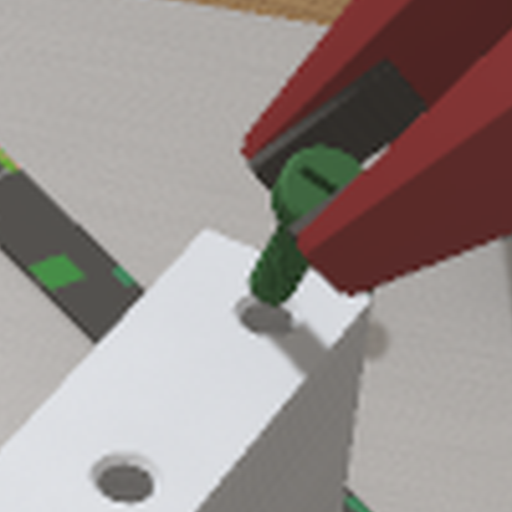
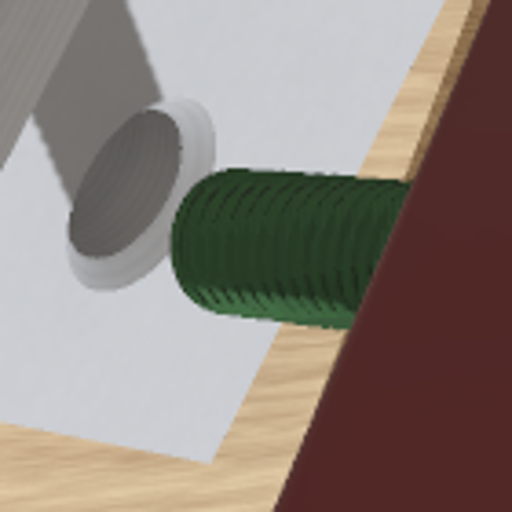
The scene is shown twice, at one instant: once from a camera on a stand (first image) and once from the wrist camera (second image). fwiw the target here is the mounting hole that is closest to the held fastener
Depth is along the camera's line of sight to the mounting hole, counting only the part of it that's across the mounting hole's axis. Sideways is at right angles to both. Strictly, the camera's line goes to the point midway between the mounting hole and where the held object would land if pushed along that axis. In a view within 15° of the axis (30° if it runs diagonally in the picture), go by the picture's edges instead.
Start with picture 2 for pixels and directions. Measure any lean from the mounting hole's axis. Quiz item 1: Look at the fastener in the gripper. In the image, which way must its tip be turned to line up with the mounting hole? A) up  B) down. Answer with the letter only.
A

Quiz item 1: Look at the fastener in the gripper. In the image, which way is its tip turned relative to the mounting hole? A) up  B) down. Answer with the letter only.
B

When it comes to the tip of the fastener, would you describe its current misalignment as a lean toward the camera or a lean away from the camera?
Away
